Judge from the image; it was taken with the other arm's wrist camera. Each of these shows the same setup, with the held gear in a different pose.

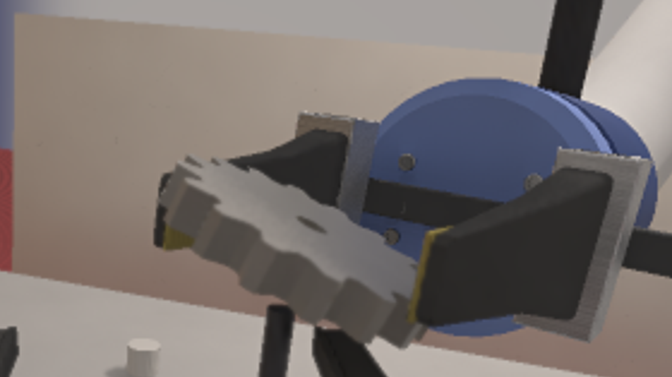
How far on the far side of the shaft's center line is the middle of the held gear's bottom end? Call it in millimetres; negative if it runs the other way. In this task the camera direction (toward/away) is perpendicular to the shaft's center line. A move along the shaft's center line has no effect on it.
-1
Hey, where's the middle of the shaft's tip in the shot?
(281, 308)
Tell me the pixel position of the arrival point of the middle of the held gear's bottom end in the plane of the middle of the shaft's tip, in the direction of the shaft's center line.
(283, 310)

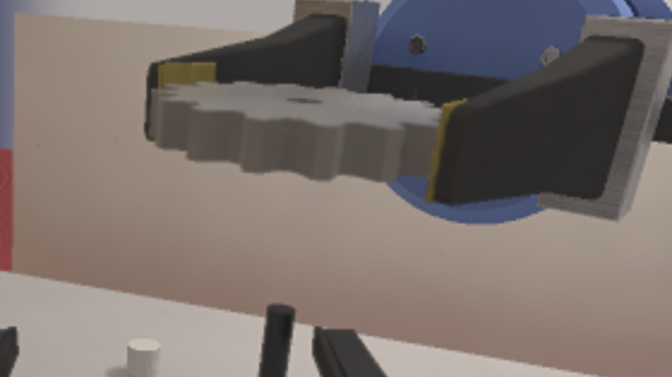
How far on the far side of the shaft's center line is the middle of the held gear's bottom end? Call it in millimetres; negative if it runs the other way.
1
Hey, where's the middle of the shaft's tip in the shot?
(281, 308)
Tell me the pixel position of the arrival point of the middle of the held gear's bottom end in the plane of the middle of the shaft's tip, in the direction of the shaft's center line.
(277, 305)

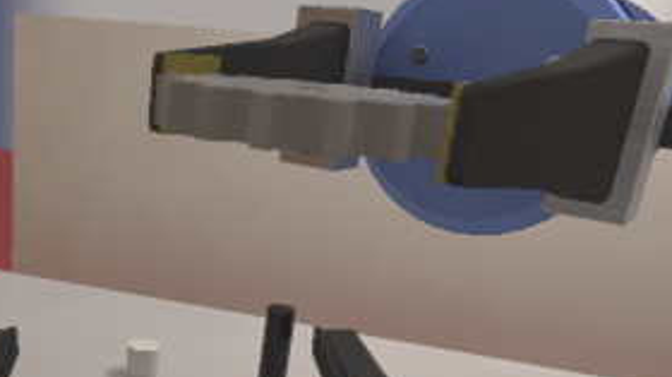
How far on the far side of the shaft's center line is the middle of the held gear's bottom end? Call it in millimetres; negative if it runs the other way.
0
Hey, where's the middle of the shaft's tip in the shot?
(281, 308)
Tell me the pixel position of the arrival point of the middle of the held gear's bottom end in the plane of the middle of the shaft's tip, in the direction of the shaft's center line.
(281, 308)

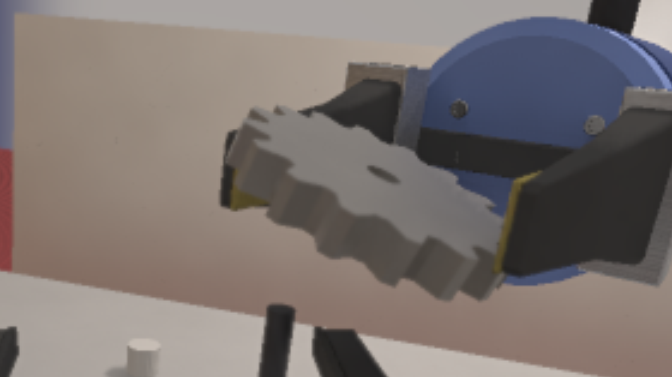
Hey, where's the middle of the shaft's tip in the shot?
(281, 308)
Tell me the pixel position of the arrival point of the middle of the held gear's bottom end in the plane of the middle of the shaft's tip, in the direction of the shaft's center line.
(345, 313)

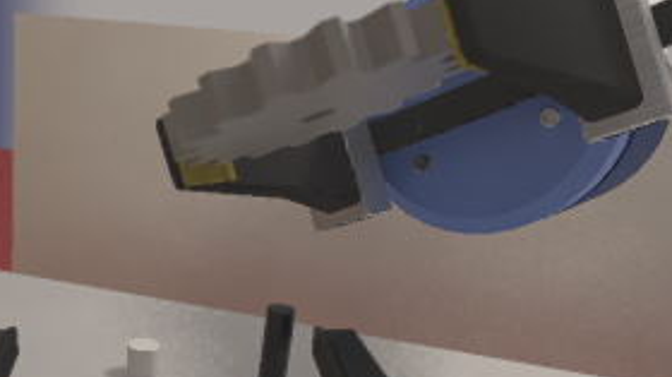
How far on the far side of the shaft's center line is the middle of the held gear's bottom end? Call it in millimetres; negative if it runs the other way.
3
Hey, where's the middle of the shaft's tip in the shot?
(281, 308)
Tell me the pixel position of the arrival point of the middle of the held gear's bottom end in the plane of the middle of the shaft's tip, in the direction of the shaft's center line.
(291, 304)

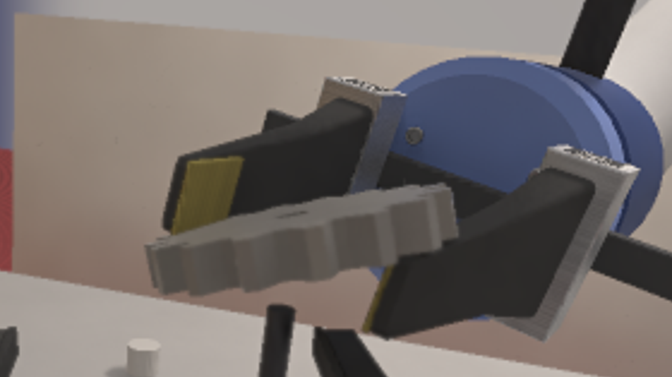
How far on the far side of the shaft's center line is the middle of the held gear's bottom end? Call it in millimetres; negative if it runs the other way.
-4
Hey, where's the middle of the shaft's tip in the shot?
(281, 308)
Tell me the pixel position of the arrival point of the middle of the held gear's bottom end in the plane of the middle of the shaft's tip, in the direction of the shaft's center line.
(290, 317)
